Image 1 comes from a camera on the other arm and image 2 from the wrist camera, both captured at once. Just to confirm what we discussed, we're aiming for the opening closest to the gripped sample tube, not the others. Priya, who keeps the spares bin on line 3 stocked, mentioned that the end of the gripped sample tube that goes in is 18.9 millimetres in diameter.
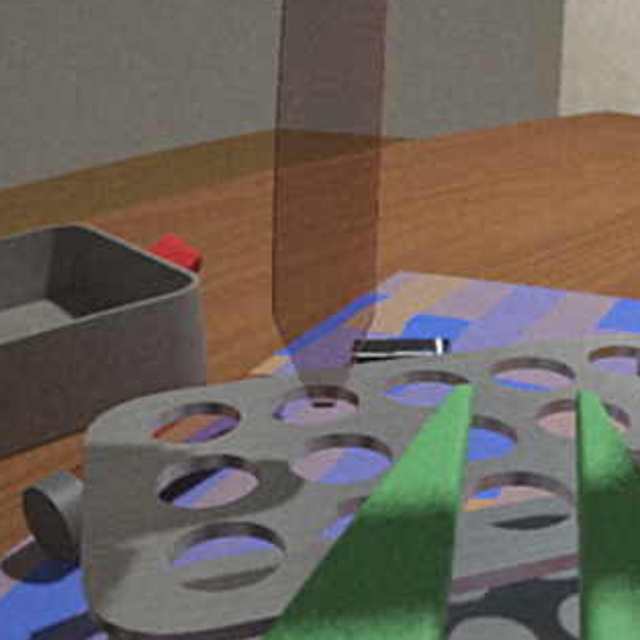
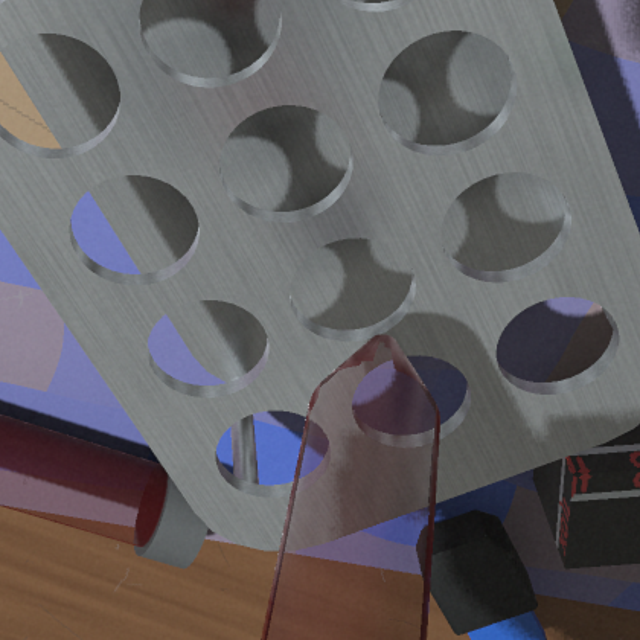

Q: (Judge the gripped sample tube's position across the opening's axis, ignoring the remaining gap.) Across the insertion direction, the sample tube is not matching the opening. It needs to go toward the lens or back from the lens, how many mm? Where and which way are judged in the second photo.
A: Toward the lens, 2.6 mm.

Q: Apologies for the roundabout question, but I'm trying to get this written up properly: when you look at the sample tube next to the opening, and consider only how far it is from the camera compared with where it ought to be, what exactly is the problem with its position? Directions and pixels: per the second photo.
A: It's too far from the camera

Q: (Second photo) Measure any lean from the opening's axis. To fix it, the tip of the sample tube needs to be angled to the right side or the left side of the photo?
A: It needs to be angled to the left side.

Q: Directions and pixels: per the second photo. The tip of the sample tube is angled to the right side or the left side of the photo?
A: It is angled to the right side.

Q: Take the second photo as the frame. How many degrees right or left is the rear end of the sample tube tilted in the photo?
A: 13° left.

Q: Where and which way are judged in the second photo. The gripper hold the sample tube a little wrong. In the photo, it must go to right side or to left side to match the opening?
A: Left side

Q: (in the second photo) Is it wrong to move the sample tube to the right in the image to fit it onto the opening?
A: Yes
